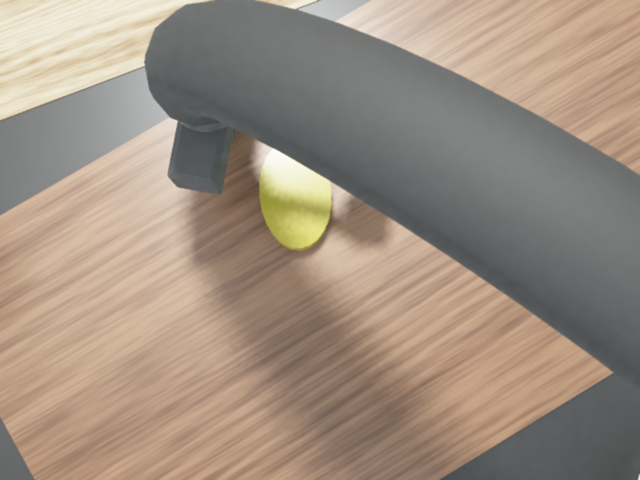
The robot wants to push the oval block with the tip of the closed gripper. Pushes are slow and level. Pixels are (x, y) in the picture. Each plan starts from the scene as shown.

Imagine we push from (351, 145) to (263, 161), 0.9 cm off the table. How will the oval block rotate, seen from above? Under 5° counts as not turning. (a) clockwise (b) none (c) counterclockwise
c

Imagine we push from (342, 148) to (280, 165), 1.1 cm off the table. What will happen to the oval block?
It slides, and turns counterclockwise by about 40° (seen from above).

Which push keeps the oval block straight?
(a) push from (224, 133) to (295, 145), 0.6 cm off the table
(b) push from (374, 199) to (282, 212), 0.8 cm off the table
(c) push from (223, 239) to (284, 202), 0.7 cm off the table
(c)
